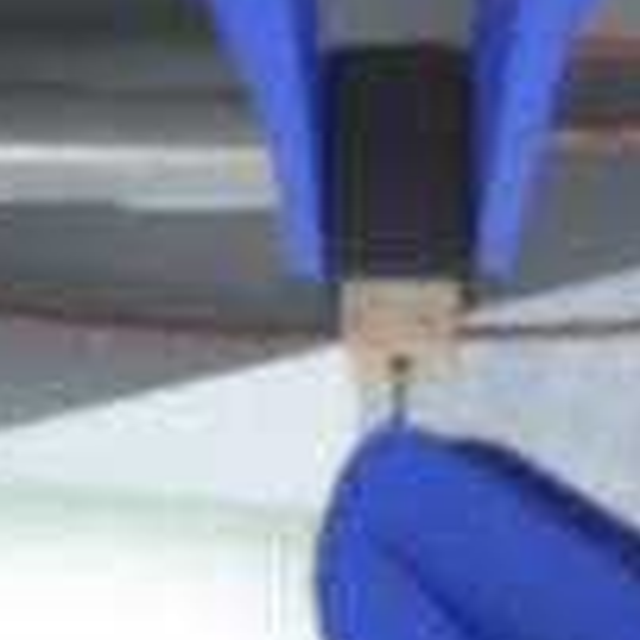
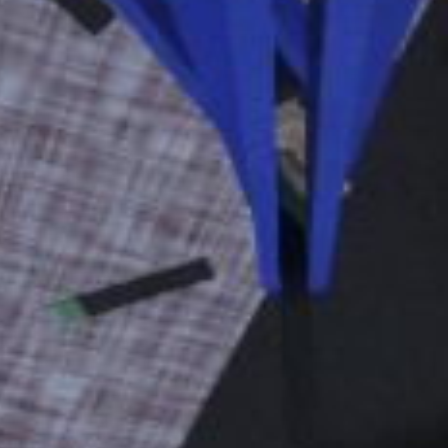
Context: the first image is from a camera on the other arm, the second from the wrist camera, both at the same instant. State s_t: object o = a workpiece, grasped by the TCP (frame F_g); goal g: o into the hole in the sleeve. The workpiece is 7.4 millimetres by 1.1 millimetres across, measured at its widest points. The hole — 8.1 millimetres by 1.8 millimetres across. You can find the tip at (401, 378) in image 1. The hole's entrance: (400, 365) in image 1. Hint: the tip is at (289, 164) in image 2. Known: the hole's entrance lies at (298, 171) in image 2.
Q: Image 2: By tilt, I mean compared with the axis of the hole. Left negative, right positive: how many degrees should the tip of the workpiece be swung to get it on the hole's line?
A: -4°
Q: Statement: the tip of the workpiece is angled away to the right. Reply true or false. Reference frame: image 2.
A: true
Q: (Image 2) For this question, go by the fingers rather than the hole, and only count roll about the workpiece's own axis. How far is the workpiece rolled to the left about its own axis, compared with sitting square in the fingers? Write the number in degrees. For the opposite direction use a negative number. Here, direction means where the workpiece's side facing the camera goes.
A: 29
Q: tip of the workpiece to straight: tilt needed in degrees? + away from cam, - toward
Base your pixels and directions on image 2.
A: +9°
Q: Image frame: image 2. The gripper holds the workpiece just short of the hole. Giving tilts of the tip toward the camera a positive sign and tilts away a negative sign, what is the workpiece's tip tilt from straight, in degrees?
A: +9°
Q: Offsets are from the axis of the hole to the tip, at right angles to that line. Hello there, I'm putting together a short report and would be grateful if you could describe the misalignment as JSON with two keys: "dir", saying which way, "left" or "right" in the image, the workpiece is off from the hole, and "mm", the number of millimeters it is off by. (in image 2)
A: {"dir": "left", "mm": 1}
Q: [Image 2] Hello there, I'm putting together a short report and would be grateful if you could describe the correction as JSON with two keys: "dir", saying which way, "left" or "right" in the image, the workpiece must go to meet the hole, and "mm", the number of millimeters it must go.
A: {"dir": "right", "mm": 1}
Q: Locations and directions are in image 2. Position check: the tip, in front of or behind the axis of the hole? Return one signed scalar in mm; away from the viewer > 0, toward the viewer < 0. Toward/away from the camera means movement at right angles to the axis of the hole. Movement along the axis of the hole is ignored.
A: -3
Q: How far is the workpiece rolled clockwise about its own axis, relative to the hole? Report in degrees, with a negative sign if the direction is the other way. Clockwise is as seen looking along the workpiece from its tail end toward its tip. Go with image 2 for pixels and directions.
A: 2
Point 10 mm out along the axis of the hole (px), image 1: (402, 490)
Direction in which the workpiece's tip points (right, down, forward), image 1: [0.11, -0.99, 0.08]
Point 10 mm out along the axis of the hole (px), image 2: (305, 218)
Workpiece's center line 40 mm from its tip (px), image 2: (301, 415)
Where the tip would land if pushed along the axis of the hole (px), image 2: (288, 158)
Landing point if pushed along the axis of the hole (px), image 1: (401, 359)
